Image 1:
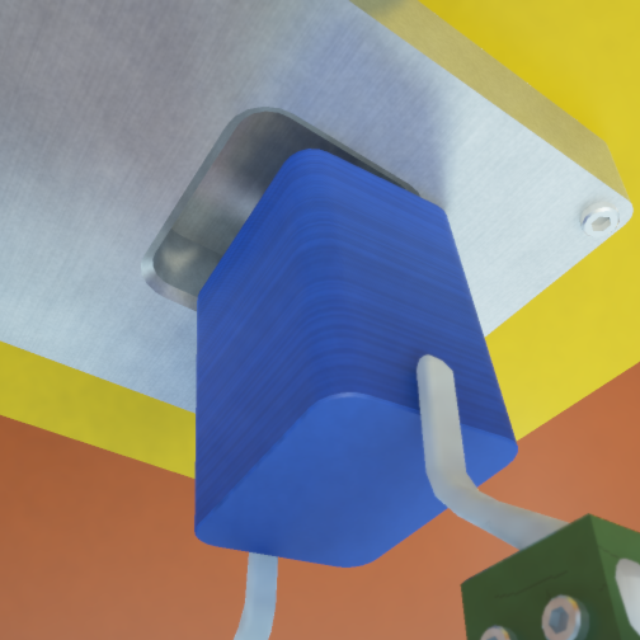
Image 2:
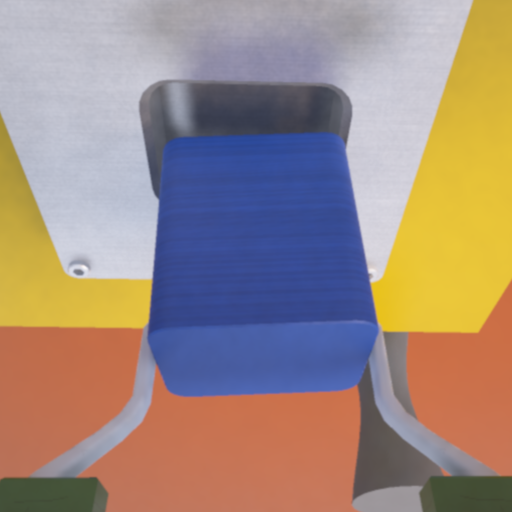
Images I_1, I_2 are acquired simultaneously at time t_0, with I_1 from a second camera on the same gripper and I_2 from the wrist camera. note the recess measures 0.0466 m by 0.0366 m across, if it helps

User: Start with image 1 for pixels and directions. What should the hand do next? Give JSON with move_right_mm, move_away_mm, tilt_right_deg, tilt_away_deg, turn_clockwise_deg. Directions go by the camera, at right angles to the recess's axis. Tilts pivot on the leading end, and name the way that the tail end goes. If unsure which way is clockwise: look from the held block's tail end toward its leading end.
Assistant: {"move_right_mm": -8.0, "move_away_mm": -1.8, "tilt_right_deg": -6, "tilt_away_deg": -1, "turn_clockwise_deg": 2}
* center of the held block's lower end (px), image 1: (318, 263)
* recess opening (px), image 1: (277, 245)
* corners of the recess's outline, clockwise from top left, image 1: (254, 103), (428, 207), (293, 347), (140, 279)
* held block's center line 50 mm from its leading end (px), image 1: (348, 488)
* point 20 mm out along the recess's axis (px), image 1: (272, 320)
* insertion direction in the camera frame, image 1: [0.00, -0.78, 0.63]
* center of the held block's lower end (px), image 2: (254, 184)
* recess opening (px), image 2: (245, 154)
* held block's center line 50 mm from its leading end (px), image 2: (263, 358)
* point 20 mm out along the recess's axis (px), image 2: (244, 208)
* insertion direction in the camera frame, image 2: [0.00, -0.78, 0.63]
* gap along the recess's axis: 2 mm
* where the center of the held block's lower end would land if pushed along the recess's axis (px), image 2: (254, 178)
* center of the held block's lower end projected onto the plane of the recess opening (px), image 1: (318, 254)
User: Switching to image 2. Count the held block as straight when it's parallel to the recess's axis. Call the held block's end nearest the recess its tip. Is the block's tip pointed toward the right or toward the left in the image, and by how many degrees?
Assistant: Toward the left, 2°
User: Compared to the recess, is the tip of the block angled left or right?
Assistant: Left.
